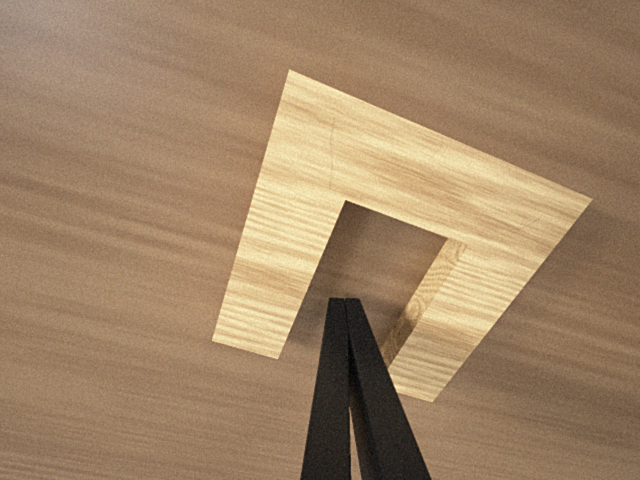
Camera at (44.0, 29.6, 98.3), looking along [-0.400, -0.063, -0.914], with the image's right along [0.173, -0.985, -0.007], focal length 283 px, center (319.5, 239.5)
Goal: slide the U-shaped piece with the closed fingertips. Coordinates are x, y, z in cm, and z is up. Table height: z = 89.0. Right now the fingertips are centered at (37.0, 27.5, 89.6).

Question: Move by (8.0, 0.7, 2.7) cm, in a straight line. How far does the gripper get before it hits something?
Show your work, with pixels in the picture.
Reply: Path of the gripper's tip: (342, 320) to (403, 67)
Height above the table: 0.6 cm to 3.3 cm
Nothing is in the way.
Answer: All the way

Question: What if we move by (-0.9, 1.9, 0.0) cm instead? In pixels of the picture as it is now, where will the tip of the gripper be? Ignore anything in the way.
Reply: (289, 332)

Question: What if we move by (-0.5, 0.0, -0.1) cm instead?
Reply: (339, 328)

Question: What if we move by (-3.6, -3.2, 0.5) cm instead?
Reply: (400, 406)
